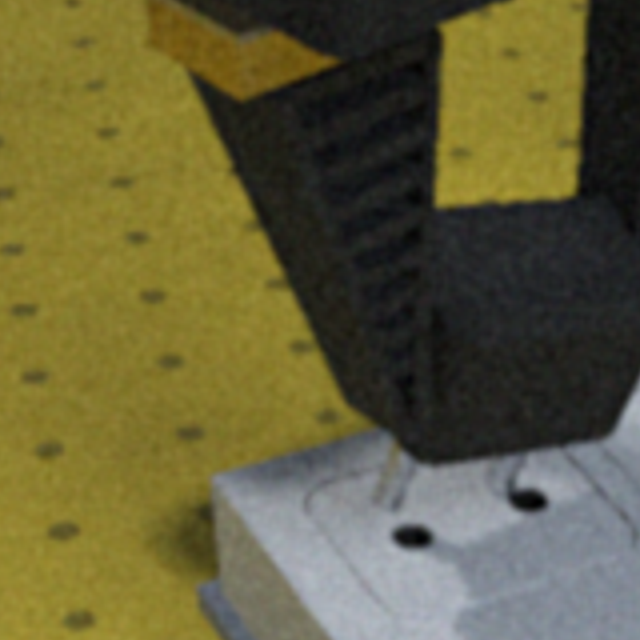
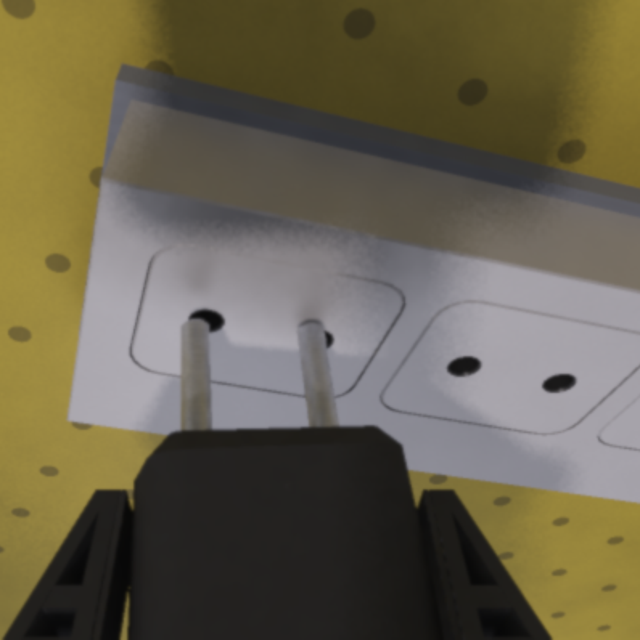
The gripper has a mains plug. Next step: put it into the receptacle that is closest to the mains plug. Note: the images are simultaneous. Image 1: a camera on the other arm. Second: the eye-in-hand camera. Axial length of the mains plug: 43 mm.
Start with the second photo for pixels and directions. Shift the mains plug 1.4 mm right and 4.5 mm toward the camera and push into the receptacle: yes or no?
No. That move goes the wrong way. Swing the mains plug's rear end 5° left and 16° toward the camera, pivoting on its tip. Move the mains plug 1.4 mm right and 4.5 mm away from the camera. Then push it straight in.

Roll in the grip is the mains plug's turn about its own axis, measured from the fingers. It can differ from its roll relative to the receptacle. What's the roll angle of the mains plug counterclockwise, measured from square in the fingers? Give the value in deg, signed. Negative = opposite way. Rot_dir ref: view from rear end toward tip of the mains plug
-16
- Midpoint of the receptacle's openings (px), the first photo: (471, 518)
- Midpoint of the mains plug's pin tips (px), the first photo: (443, 493)
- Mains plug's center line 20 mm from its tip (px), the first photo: (485, 390)
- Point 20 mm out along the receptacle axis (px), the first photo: (476, 397)
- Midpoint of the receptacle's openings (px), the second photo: (262, 331)
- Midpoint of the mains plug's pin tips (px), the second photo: (253, 325)
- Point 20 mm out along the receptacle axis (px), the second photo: (262, 449)
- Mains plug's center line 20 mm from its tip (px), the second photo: (265, 464)
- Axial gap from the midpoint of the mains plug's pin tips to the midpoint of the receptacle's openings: 2.3 mm
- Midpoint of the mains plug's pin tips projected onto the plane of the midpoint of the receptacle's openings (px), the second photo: (253, 313)
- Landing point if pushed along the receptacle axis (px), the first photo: (443, 507)
